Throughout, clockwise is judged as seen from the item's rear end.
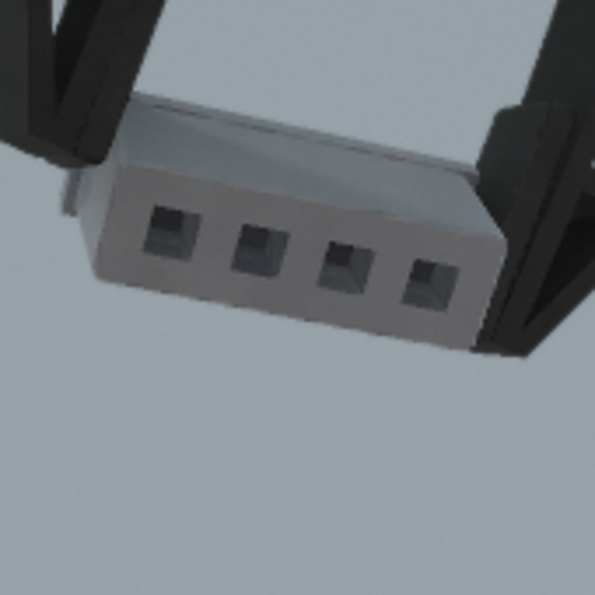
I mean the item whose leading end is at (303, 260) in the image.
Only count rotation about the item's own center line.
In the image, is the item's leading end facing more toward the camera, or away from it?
Toward
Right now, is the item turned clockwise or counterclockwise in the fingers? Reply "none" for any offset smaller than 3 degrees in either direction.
Clockwise
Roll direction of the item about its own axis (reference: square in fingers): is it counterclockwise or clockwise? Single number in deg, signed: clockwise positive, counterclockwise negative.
13
